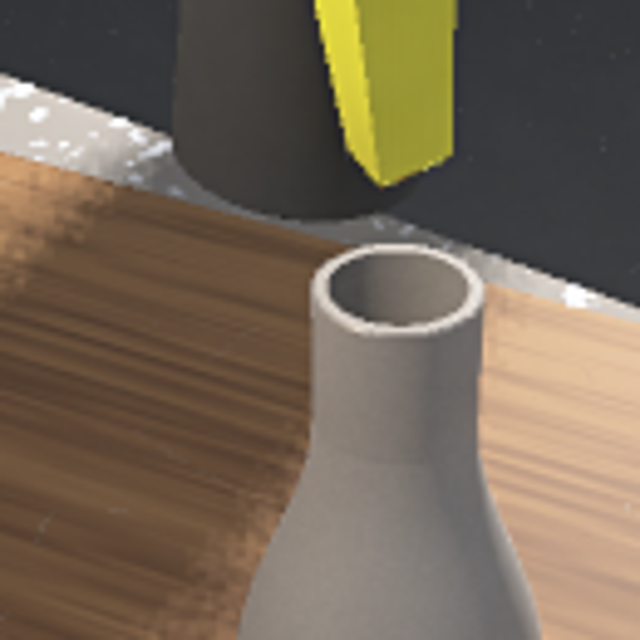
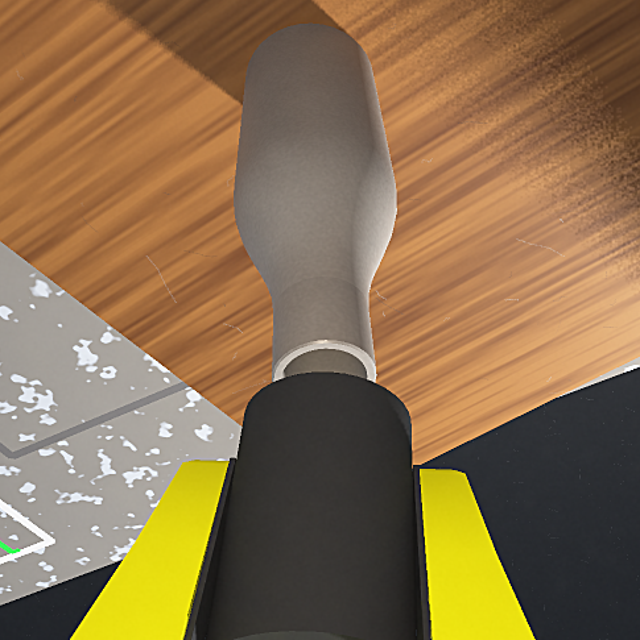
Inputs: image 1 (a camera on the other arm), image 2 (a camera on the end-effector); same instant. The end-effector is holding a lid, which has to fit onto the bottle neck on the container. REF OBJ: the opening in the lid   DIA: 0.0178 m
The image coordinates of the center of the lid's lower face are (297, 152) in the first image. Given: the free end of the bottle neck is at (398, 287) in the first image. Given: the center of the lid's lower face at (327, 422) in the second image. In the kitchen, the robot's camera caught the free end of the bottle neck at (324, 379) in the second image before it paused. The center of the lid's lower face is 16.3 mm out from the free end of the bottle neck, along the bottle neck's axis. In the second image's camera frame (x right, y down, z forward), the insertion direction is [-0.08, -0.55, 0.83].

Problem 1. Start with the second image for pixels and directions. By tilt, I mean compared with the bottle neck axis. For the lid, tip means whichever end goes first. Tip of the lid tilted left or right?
Right
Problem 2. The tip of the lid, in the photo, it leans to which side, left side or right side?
right
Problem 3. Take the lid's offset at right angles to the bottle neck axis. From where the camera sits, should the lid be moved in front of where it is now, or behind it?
behind
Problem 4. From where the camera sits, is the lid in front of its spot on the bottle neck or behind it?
in front
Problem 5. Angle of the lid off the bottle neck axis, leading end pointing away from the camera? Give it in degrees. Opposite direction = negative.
-5
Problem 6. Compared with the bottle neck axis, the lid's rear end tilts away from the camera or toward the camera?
away
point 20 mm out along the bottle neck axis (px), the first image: (402, 88)
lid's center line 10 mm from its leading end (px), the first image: (311, 46)
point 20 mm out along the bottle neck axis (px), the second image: (330, 495)
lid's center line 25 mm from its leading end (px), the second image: (312, 632)
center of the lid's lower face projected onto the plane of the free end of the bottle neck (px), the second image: (323, 331)
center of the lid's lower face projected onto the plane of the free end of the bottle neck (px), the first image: (300, 314)
